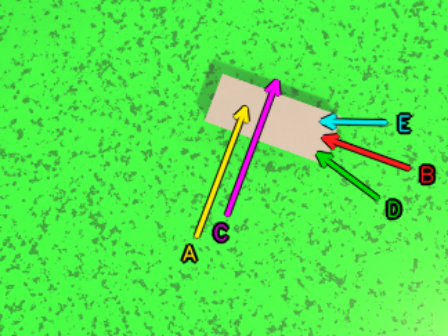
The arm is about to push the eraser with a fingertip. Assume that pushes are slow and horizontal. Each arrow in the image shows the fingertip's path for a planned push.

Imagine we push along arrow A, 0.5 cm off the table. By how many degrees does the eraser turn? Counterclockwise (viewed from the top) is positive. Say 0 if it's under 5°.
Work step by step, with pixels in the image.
The push goes from (196, 236) to (245, 108).
In the image, it goes mostly up.
The center of mass is at (274, 119).
The push's line passes left of the center of mass.
Pushing up, left of the center of mass, turns it clockwise.
Answer: -32
